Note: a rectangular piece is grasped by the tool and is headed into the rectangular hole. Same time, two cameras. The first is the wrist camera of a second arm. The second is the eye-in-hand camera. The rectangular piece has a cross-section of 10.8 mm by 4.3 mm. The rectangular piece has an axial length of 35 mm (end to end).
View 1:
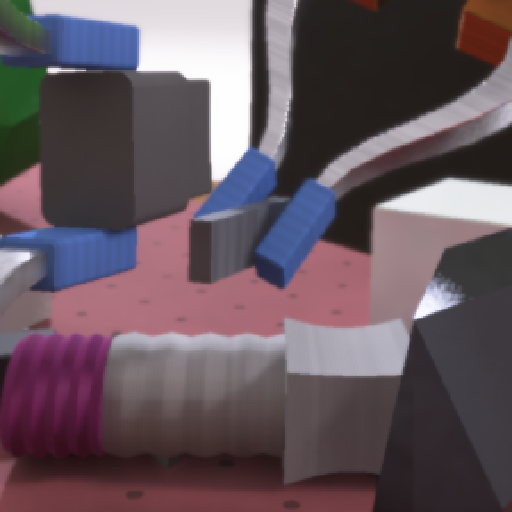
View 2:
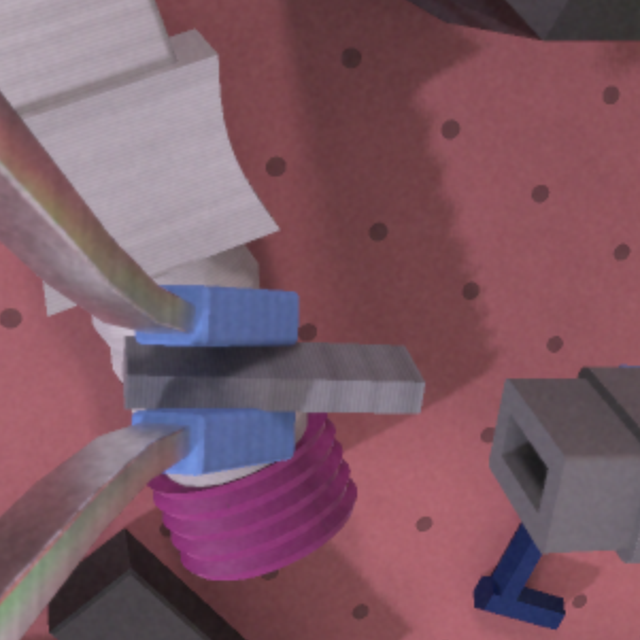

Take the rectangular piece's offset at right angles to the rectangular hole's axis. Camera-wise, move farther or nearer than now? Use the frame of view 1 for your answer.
Nearer

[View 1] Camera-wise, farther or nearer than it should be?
Farther

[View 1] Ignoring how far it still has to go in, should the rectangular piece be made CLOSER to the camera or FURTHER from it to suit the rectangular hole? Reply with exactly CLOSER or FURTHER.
CLOSER

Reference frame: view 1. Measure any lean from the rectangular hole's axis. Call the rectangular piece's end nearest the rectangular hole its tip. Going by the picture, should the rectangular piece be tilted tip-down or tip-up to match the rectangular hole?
tip-down

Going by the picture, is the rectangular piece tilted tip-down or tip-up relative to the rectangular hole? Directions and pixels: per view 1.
tip-up

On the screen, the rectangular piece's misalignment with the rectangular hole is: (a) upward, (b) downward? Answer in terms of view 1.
(b) downward

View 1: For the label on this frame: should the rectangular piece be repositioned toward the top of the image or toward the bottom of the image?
Top
